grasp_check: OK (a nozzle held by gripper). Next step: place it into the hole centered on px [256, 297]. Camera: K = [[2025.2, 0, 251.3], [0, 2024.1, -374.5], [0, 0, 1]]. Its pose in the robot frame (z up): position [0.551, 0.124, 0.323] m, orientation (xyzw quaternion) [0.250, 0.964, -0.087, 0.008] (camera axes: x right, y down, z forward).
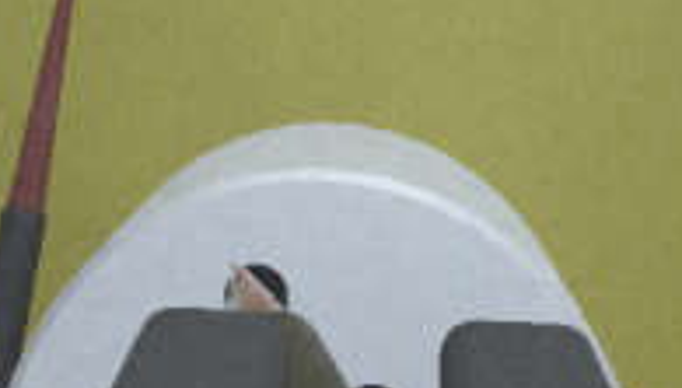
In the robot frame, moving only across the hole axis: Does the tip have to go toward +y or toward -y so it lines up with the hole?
+y
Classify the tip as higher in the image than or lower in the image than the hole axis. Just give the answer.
Higher
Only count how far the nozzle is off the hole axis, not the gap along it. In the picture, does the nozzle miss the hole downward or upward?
It misses upward in the picture.
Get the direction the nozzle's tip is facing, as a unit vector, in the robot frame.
[0.12, -0.07, -0.99]
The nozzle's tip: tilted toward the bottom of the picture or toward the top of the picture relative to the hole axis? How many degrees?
0.1° up
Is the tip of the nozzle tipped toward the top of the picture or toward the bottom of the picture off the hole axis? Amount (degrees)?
0.1° up
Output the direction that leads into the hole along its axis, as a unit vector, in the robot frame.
[0.00, 0.00, -1.00]
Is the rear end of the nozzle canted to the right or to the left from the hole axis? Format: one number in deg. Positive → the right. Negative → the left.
+7.7
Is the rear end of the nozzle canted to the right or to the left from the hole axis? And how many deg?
7.7° right
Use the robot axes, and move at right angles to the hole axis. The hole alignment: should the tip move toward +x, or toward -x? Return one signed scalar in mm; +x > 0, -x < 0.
+5
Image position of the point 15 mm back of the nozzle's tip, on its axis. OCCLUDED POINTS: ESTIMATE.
(246, 292)
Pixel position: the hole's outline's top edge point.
(256, 263)
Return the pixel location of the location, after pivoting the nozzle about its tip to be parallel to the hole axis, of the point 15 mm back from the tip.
(224, 292)
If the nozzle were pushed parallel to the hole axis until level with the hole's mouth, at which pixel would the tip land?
(260, 212)
